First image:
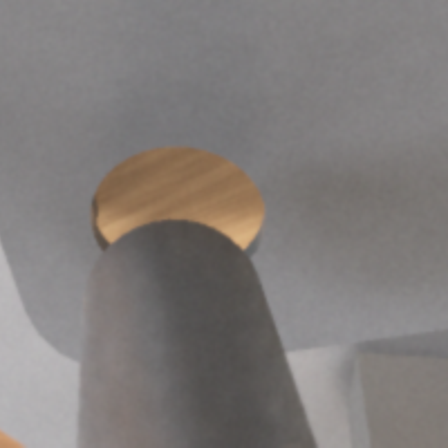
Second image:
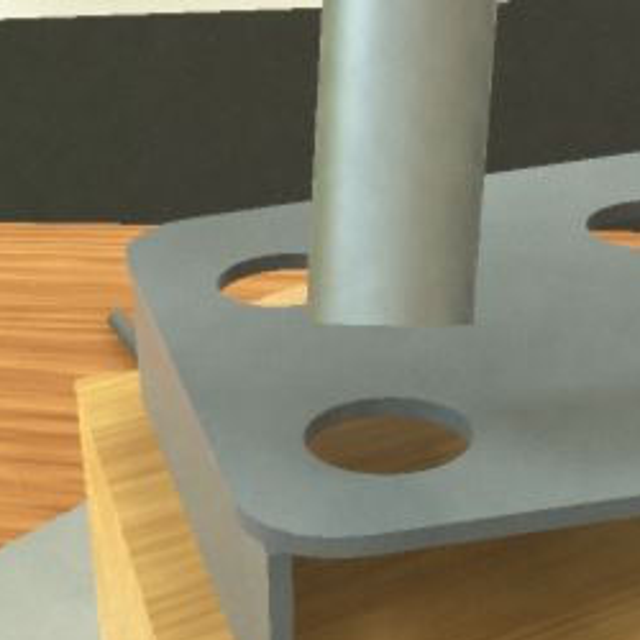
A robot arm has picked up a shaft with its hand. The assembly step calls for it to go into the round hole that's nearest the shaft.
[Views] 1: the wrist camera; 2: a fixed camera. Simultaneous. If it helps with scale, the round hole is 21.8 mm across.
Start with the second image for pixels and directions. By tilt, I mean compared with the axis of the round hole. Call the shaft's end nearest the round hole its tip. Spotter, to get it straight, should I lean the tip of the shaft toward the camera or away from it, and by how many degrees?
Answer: Away from the camera, 22°
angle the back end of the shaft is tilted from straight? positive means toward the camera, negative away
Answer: -22°
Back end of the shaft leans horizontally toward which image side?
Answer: Right
